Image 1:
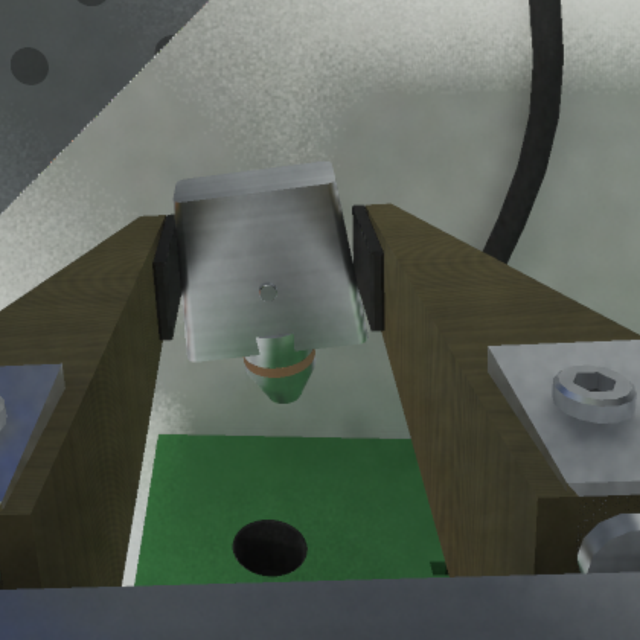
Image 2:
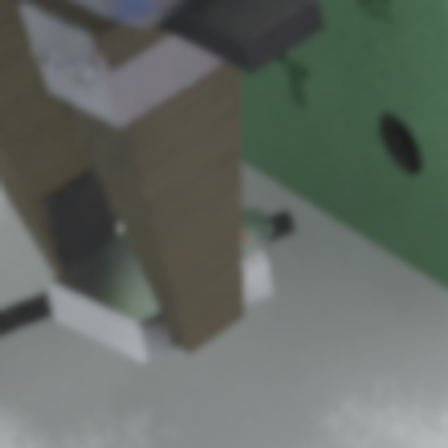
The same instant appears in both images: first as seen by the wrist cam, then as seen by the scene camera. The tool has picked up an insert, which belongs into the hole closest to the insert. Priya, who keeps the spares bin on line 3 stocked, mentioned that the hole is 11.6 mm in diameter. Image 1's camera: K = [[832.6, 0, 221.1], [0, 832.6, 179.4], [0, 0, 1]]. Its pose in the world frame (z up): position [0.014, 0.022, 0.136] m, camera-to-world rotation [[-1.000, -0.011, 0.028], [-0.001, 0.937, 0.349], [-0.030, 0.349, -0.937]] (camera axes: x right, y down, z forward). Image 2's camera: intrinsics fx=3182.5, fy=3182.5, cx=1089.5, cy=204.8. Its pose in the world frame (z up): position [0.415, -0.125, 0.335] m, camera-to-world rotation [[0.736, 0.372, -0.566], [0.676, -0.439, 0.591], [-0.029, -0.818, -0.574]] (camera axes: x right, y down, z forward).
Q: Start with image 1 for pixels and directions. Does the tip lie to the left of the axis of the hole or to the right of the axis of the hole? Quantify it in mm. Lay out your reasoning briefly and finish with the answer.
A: Tip at [285, 393], hole at [269, 546]
Gap along the axis ≈ 28.2 mm
Pushed straight in, it lands at [280, 537]
Its miss has a component of 10.2 px to the right
Scale that way ≈ 6.09 px/mm
Offset = 10.2 / 6.09 = 1.7 mm
Final answer: 1.7 mm right

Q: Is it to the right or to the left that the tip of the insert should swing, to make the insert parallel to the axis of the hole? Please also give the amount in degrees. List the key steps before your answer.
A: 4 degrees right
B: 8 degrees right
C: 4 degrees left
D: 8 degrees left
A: Tip at [285, 393]
30 mm back along its center line: [259, 219]
If it were straight, that would be at [290, 213]
The difference has a component of 31.4 px to the left
At about 7.11 px/mm, that's 31.4 / 7.11 = 4.4 mm
Its back end leans asin(4.4 / 30) = 8° that way, so its tip points to the right
Final answer: D

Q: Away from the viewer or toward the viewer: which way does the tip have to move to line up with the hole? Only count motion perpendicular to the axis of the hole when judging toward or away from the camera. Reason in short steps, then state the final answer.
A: Image 1: tip at [285, 393], hole at [269, 546]
Image 2: tip at [261, 221], hole at [400, 143]
Let g be the gap along the axis, d the offset away from image 1's camera, and s the offset to the right in image 1
s ≈ 1.7 mm
In image 1 it looks 21.8 mm out along the axis: 0.72 g + 0.7 d - 0.01 s = 21.8
In image 2 it looks 0.6 mm across the axis (down is positive): 0.77 d - 0.64 s = 0.6
Solving: g = 28.2 mm, d = 2.2 mm
Final answer: Toward

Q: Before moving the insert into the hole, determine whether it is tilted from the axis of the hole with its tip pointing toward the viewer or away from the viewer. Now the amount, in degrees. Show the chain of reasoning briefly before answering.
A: If it were straight, the insert would be seen about 55° from end-on
It's seen about 52° from end-on
Its back end leans 55 - 52 = 3° toward the viewer, so its tip points away from the viewer
Final answer: 3 degrees away
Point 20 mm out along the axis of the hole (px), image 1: [272, 445]
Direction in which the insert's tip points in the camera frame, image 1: [0.15, 0.91, 0.39]
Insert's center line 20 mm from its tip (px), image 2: [171, 276]
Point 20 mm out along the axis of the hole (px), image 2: [305, 194]
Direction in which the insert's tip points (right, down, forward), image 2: [0.56, -0.45, 0.70]
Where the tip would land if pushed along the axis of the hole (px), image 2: [395, 150]
